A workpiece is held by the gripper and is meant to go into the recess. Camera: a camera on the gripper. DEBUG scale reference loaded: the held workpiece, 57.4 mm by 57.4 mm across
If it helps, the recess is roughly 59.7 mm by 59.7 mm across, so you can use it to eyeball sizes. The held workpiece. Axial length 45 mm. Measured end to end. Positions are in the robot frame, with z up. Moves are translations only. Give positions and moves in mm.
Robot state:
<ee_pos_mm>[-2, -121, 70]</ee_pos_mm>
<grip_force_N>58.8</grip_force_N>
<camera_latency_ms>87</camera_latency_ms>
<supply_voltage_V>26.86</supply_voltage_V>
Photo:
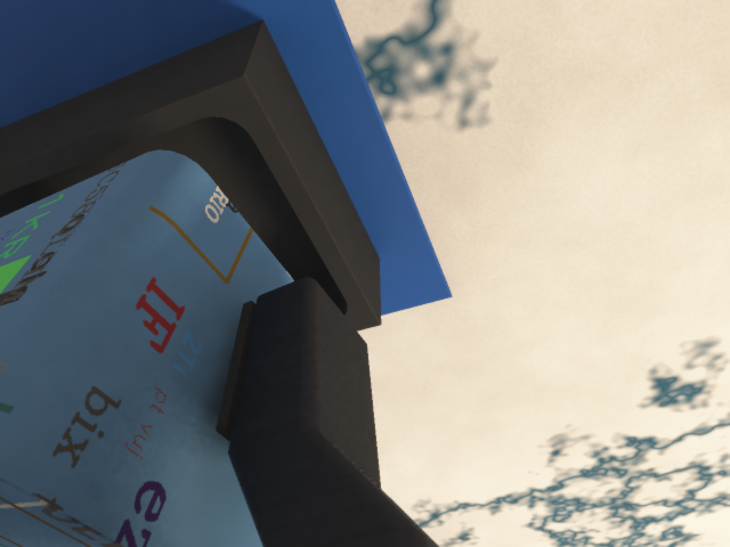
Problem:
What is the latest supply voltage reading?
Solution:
26.86 V
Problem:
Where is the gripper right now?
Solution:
[-2, -121, 70]
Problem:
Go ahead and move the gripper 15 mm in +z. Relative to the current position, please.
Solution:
[0, 0, 15]
